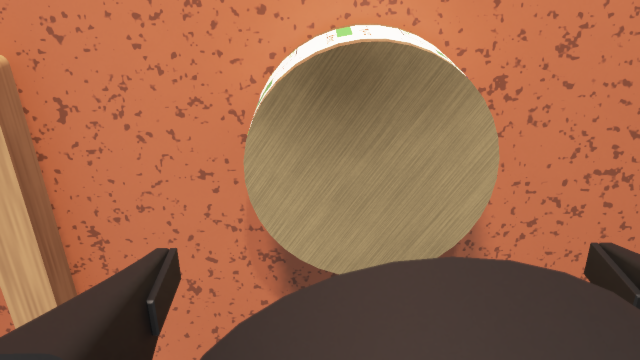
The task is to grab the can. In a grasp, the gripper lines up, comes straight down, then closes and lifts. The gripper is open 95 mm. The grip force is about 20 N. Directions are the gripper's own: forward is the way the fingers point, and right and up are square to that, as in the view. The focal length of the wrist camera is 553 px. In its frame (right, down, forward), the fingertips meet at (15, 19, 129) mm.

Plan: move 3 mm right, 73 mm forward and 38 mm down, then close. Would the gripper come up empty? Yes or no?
Yes

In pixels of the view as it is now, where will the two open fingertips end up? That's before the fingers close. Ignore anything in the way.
(241, 241) and (490, 238)

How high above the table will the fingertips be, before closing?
21 mm

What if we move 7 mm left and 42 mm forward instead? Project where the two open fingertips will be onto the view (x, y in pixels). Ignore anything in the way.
(186, 186) and (500, 182)

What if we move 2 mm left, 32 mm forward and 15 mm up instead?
(192, 152) and (537, 148)
